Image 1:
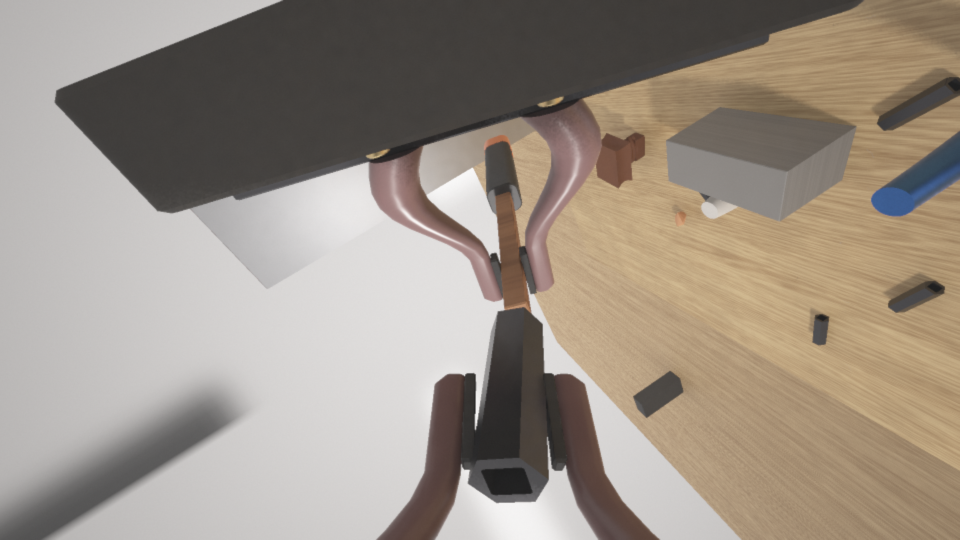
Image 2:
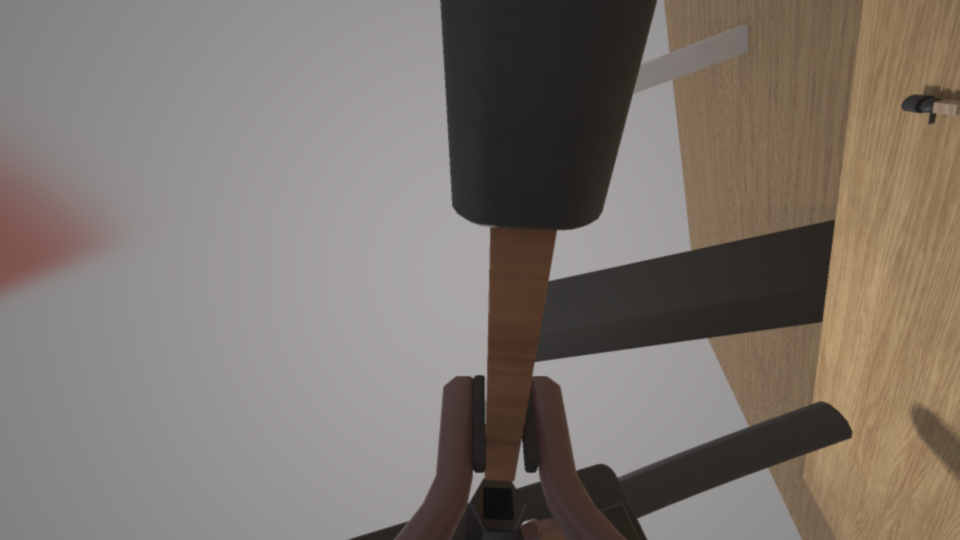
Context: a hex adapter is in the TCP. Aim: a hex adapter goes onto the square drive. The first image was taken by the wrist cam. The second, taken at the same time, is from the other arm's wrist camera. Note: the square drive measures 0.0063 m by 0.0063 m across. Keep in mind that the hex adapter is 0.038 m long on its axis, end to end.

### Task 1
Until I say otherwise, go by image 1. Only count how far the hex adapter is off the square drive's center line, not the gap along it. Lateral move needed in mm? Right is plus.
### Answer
1 mm
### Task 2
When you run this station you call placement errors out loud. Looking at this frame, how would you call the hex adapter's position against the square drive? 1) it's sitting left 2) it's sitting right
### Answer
1
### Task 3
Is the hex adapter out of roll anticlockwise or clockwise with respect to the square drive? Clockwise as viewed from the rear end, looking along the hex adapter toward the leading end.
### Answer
clockwise
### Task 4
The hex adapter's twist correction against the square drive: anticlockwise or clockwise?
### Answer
The twist correction is anticlockwise.
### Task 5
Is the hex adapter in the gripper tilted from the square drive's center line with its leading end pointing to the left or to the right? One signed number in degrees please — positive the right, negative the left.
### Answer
+6
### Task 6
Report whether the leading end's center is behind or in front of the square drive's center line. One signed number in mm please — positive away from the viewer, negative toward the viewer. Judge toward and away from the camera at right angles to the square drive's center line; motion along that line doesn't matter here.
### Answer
-4
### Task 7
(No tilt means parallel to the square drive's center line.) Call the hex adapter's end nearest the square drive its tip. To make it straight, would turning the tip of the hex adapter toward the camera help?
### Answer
Yes
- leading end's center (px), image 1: (516, 326)
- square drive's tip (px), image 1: (518, 313)
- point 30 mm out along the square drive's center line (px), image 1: (531, 416)
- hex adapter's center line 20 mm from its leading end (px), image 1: (512, 390)
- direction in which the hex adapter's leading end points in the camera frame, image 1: [0.12, -0.49, 0.86]
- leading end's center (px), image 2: (498, 503)
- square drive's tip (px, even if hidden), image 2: (500, 465)
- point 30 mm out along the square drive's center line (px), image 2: (495, 509)
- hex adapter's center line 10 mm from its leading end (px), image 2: (493, 525)
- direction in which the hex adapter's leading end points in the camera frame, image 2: [0.08, -0.86, -0.51]
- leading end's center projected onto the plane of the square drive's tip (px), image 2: (499, 488)
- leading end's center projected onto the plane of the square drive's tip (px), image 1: (513, 301)
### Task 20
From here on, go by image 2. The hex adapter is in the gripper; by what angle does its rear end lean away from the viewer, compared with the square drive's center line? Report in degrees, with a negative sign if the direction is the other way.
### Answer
-11
